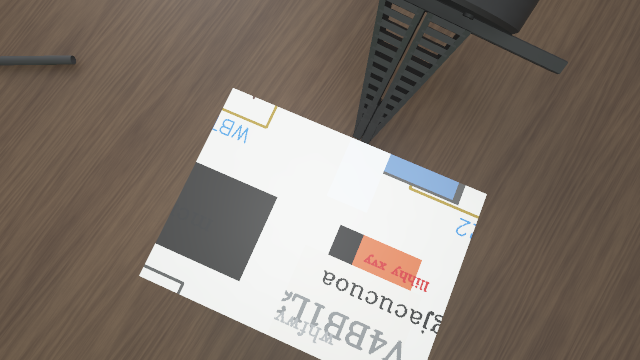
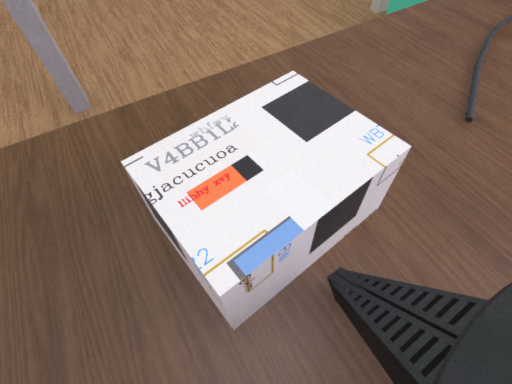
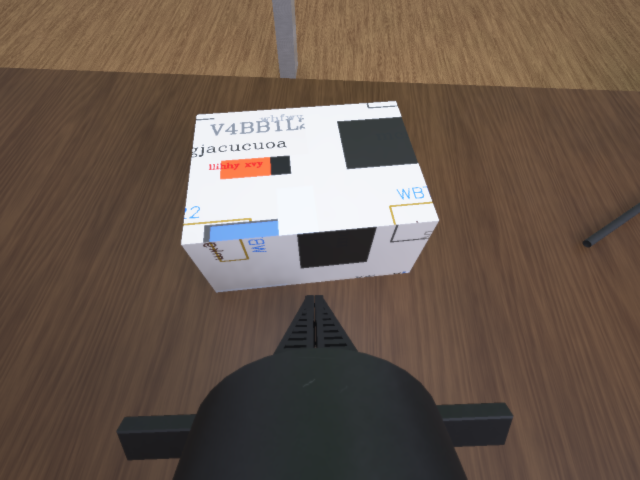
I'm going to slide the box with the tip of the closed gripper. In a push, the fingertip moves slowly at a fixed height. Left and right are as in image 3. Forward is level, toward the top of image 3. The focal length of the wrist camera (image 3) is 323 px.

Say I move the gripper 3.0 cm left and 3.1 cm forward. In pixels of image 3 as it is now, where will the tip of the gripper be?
(262, 257)

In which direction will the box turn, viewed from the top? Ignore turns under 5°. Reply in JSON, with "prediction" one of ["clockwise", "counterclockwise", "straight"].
{"prediction": "clockwise"}
